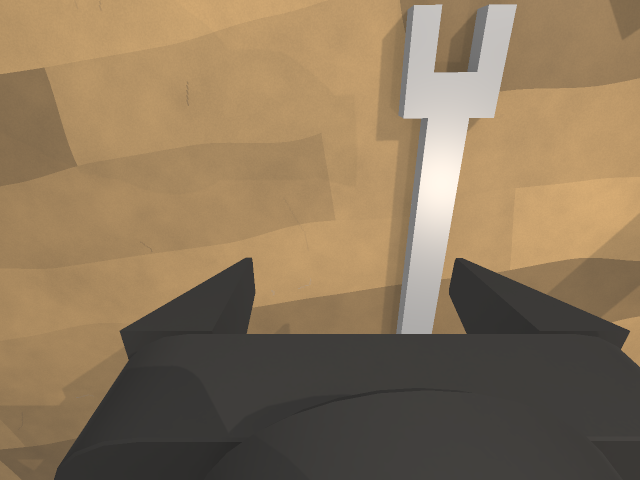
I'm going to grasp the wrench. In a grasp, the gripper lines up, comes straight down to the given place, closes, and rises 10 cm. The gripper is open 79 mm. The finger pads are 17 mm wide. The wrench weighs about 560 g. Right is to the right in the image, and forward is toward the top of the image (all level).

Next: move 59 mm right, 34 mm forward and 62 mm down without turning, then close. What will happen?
The fingers miss it, and close on air.

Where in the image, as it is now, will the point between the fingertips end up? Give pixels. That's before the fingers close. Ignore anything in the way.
(458, 155)

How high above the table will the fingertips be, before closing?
16 mm
